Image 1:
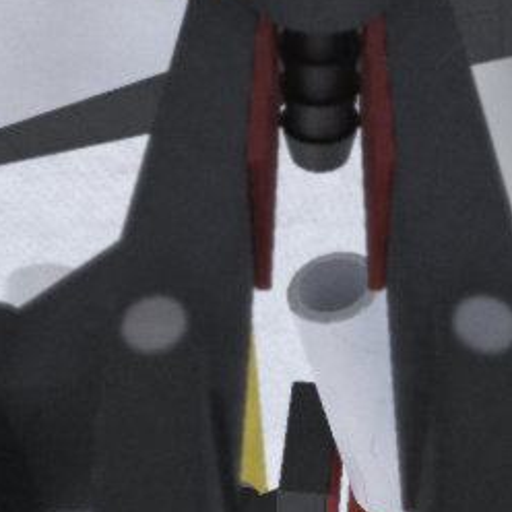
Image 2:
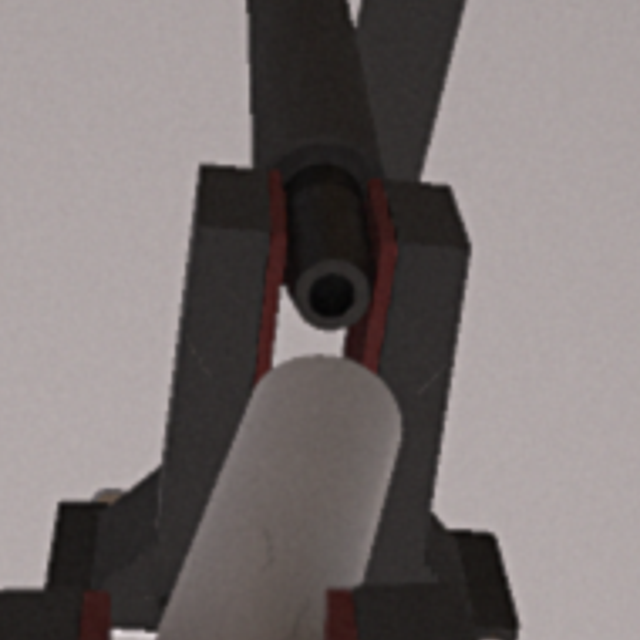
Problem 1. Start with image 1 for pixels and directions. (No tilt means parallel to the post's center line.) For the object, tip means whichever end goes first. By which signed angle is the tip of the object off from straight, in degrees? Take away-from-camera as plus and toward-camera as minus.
+5.9°

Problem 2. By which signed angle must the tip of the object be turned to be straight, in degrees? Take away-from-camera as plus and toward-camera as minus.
-5.9°

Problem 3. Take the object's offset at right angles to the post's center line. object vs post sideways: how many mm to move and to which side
2.0 mm, left

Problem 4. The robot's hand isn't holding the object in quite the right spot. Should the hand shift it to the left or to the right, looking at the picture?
It should shift it to the left.

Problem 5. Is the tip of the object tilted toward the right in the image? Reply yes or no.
no

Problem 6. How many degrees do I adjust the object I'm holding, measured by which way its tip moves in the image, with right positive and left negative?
13.1°
